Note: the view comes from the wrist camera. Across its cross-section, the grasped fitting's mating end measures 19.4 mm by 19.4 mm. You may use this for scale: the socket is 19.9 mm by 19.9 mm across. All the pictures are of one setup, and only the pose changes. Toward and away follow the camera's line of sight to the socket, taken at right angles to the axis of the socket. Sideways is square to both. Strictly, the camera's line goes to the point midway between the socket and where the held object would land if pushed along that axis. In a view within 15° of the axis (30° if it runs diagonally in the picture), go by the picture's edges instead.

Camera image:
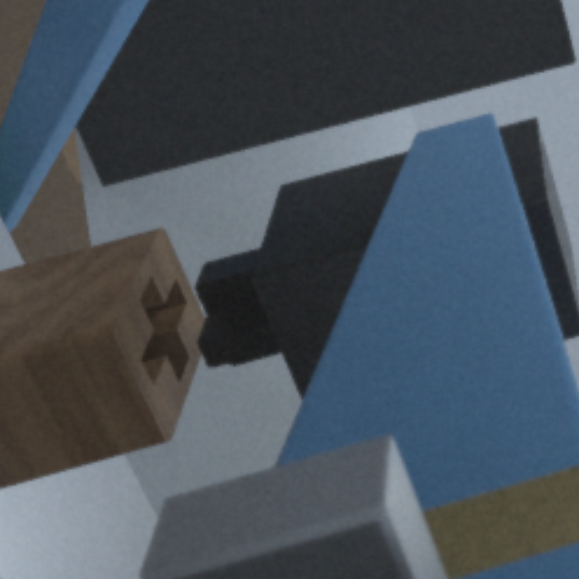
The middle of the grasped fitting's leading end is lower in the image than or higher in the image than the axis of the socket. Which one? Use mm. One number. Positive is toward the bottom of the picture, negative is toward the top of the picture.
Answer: 0.0

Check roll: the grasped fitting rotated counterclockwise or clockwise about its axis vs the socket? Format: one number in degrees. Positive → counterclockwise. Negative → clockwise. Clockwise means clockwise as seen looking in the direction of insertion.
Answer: 0

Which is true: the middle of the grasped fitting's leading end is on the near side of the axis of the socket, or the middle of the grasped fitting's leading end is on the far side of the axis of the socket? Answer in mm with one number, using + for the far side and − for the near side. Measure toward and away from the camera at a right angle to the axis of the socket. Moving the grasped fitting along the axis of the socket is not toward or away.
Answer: 0.0

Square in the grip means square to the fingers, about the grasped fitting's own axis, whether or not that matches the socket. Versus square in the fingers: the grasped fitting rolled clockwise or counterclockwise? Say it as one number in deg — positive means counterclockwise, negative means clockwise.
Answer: 0
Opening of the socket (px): [165, 329]
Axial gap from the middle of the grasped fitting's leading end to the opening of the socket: 9.3 mm

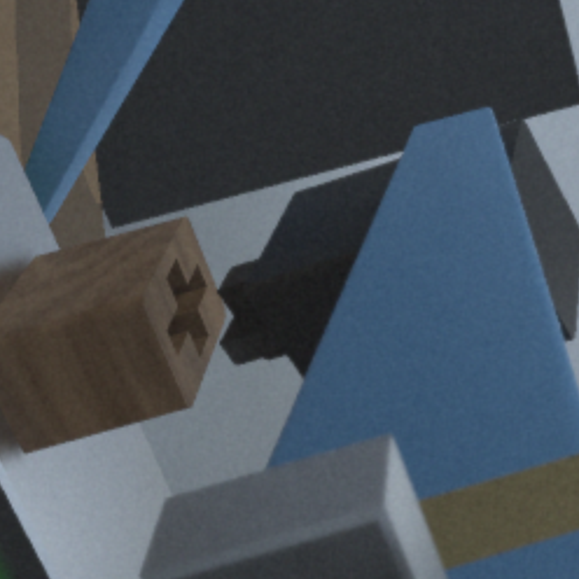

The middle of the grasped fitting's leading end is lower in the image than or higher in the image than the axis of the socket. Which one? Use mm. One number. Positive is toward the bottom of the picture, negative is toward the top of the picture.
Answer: +4.3

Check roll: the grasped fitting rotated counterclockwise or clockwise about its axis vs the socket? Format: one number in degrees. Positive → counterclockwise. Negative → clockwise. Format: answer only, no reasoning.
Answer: +3

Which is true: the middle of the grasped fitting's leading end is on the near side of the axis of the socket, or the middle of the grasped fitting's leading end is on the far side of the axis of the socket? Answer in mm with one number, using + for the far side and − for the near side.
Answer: -3.7

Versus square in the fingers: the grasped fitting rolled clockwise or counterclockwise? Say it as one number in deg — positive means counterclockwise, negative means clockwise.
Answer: +1
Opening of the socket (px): [188, 307]
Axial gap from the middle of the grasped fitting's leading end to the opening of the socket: 12.9 mm

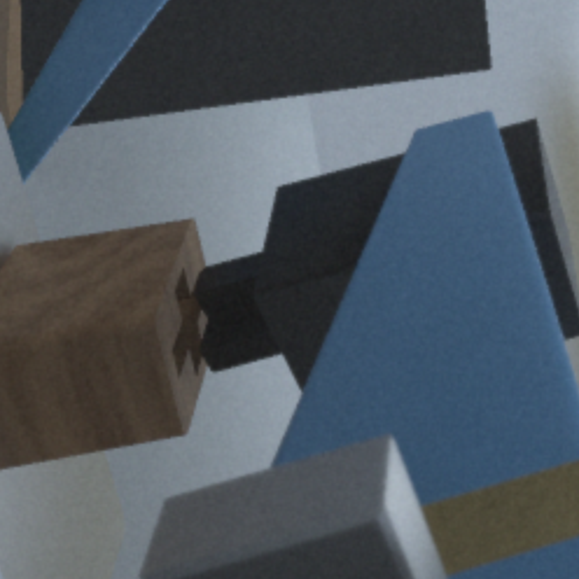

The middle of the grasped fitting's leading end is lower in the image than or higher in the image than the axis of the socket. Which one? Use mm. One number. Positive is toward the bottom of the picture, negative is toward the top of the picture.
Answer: 0.0

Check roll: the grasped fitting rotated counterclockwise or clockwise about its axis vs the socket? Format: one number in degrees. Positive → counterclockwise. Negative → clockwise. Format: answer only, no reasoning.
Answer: +5

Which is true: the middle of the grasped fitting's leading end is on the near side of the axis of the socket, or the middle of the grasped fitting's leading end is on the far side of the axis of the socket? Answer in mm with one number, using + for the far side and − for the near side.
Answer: 0.0

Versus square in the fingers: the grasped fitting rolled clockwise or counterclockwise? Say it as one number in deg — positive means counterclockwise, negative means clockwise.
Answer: +6
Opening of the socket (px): [189, 321]
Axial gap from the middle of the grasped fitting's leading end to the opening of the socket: 4.7 mm

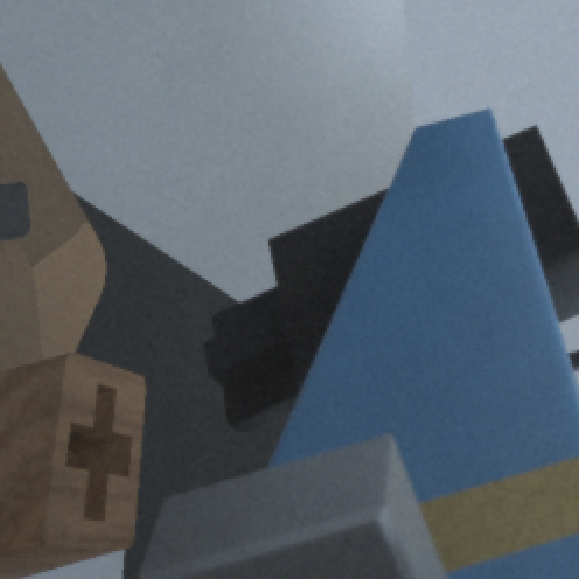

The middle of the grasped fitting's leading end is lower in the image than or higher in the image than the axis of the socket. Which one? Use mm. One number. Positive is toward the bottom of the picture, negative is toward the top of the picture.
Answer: -6.6

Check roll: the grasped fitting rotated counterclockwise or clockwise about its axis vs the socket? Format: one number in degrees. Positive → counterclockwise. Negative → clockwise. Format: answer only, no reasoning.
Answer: -2

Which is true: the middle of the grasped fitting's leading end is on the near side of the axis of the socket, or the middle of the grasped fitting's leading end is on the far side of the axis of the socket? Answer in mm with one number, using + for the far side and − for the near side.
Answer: +2.1

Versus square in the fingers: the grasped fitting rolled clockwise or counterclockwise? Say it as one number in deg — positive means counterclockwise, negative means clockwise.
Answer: +31
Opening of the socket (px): [101, 450]
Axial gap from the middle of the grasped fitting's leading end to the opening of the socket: 20.8 mm

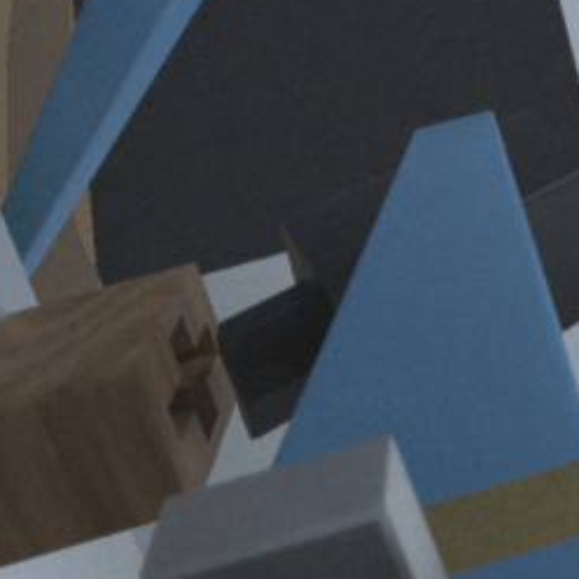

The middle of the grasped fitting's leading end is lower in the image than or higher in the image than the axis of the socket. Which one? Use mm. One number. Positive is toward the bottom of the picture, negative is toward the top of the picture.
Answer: +2.3

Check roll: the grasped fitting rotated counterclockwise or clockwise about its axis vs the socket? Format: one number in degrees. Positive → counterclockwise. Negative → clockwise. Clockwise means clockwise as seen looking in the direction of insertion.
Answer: +7

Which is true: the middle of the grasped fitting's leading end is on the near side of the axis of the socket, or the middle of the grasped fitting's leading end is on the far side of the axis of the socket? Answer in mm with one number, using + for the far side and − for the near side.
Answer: -2.1

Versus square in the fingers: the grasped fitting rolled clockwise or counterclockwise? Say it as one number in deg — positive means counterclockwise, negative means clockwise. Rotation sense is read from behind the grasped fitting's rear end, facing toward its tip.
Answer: +2
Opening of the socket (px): [194, 378]
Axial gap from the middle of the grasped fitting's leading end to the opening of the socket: 6.9 mm

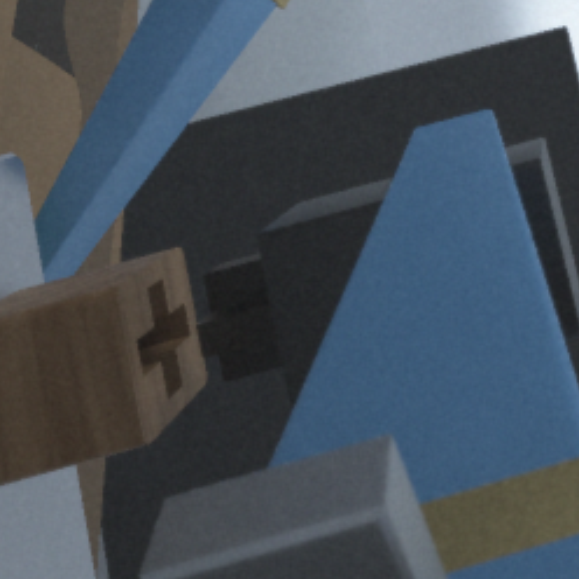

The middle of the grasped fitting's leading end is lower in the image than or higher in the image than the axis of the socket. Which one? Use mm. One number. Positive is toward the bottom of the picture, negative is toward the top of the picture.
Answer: 0.0

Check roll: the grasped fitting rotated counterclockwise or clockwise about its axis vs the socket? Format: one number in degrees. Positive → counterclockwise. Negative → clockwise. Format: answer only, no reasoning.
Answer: 0

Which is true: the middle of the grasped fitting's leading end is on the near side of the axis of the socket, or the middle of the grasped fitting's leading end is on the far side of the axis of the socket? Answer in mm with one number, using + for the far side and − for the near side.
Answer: -0.1

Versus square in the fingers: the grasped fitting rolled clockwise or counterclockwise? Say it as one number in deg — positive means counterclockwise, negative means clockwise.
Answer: -25
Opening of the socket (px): [165, 337]
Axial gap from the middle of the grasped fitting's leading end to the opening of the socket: 10.0 mm

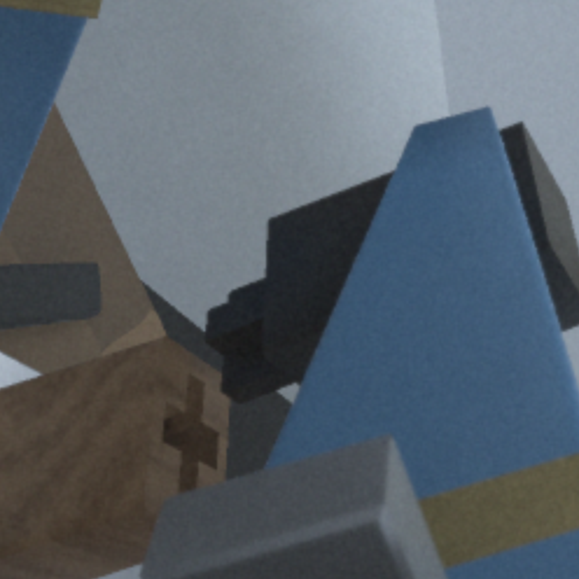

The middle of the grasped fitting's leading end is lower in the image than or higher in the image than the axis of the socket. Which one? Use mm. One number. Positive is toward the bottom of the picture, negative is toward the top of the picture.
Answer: -12.4

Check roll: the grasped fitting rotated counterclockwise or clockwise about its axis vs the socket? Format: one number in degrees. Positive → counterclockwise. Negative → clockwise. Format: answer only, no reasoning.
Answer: -5

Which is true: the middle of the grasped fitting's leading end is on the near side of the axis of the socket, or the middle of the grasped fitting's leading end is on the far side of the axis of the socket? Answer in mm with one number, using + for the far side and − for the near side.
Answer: +5.2

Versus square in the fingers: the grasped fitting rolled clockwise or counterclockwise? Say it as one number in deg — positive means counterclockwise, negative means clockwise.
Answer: +21
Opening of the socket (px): [192, 436]
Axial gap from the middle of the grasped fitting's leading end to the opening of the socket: 6.5 mm

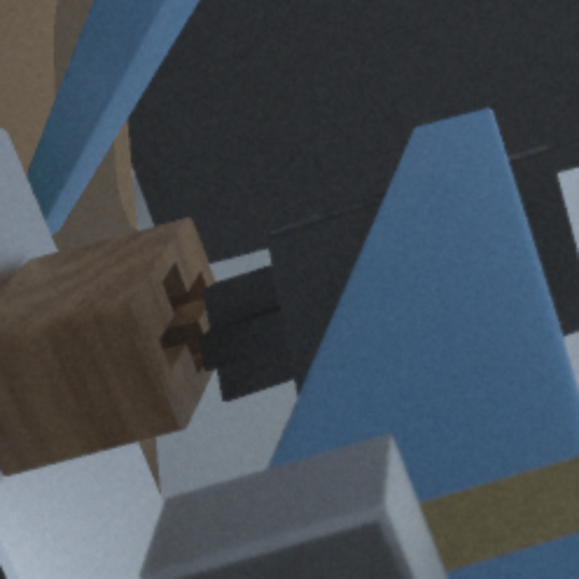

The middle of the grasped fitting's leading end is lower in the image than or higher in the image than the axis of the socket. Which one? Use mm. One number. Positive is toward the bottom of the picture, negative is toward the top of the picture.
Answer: +5.3

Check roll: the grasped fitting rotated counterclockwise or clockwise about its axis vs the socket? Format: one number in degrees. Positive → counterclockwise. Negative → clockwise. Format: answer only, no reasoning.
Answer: -25

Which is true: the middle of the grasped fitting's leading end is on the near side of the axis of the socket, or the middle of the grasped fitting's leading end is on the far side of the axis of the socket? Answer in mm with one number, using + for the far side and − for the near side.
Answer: -3.3

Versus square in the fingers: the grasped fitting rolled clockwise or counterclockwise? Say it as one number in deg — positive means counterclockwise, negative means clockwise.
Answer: -31
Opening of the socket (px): [186, 317]
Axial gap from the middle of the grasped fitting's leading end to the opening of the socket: 6.8 mm
